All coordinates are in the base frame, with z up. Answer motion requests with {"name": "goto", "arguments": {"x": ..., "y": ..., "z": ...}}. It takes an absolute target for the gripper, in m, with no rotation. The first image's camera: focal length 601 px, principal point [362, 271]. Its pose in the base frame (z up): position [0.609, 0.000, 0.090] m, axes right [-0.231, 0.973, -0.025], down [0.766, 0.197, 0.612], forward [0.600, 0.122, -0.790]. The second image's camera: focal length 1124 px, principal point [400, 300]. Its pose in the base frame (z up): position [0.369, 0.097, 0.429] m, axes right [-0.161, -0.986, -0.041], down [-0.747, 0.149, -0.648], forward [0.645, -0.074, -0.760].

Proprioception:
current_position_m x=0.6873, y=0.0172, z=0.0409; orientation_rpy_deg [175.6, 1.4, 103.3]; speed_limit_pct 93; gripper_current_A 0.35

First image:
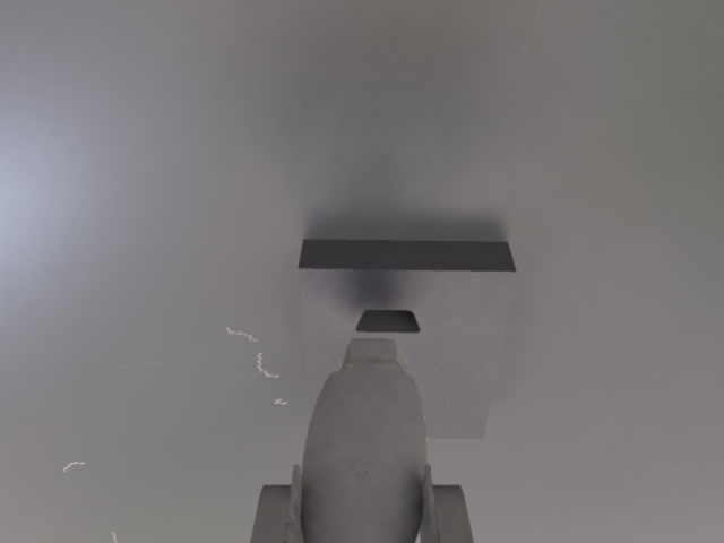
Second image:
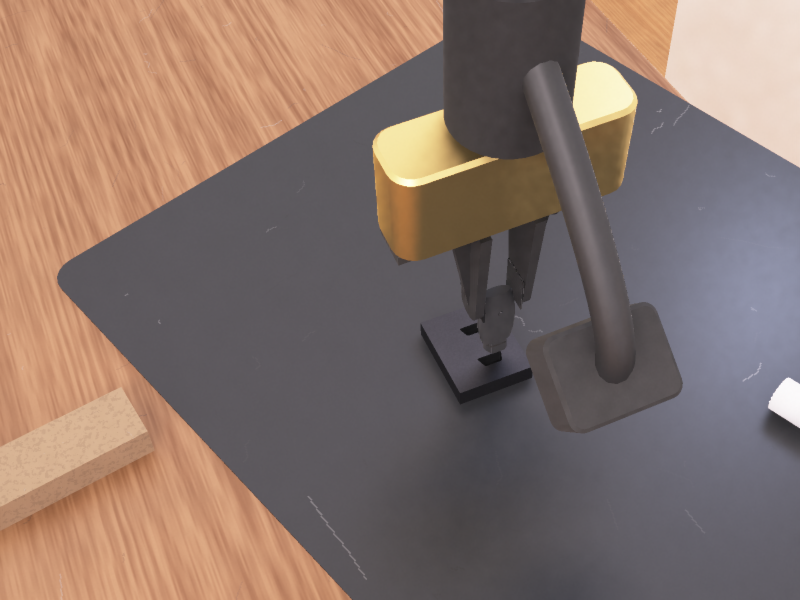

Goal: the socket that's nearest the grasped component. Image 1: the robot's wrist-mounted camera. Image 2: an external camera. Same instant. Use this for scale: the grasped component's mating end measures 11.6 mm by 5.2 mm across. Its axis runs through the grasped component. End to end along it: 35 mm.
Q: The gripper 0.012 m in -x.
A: {"name": "goto", "arguments": {"x": 0.6753, "y": 0.0172, "z": 0.0409}}
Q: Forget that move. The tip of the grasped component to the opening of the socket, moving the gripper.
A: {"name": "goto", "arguments": {"x": 0.6862, "y": 0.0196, "z": 0.0350}}
